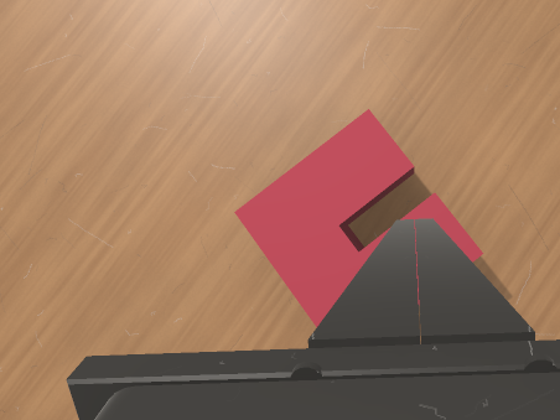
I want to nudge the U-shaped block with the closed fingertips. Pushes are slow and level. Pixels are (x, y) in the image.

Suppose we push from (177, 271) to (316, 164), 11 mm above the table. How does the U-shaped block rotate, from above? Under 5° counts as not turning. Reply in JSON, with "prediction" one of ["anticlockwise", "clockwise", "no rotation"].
{"prediction": "clockwise"}
